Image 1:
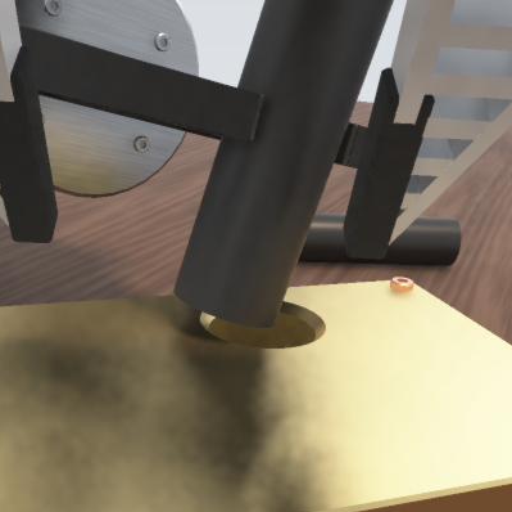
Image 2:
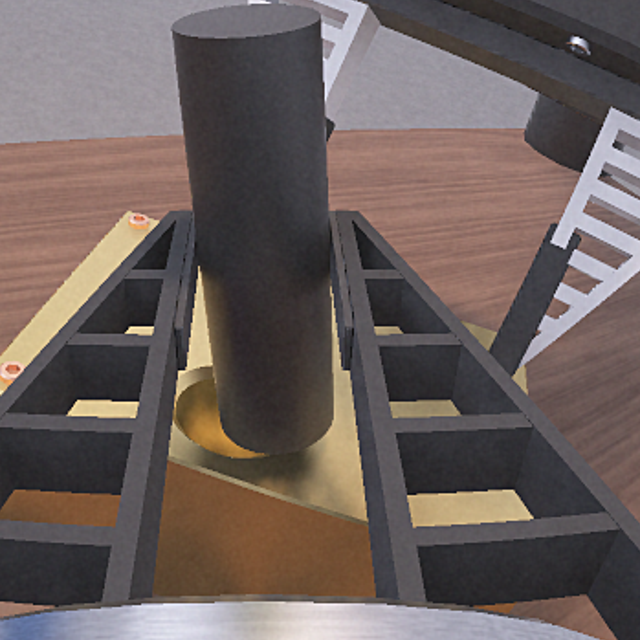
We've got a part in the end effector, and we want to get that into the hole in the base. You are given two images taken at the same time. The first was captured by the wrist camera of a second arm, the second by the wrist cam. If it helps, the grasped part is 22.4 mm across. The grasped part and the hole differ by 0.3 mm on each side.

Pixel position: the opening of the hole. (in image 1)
(263, 321)
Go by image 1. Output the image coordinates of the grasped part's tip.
(224, 306)
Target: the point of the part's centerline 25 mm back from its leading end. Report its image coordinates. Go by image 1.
(263, 190)
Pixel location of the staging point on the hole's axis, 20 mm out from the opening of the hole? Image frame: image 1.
(271, 229)
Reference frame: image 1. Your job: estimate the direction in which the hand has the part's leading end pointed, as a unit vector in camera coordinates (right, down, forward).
[-0.32, 0.90, 0.31]
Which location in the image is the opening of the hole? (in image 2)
(233, 409)
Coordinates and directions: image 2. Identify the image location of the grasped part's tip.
(276, 414)
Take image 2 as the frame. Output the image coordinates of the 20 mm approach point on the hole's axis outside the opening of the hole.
(256, 331)
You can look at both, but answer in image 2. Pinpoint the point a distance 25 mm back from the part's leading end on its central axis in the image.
(268, 309)
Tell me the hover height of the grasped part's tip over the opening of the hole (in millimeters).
3
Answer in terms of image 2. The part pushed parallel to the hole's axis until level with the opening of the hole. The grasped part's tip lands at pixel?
(272, 427)
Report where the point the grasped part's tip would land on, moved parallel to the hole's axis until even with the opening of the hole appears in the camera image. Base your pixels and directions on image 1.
(223, 321)
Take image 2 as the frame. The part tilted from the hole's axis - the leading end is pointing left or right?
right
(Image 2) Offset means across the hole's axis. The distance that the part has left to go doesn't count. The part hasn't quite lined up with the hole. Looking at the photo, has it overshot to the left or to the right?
It has overshot to the right.
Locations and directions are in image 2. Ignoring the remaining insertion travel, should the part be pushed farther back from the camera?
Yes.
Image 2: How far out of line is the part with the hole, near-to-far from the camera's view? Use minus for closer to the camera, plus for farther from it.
-2 mm
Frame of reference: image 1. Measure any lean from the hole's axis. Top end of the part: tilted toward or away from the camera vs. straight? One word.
away
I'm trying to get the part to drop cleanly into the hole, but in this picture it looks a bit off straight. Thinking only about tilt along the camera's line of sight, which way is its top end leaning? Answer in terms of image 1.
Away from the camera
